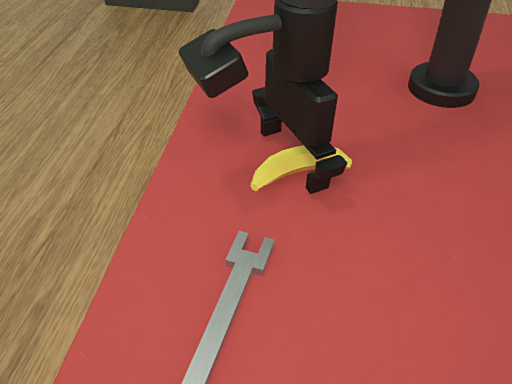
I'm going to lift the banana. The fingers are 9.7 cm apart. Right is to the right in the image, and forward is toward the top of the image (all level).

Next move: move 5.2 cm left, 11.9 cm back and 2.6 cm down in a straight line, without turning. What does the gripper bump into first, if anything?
The table
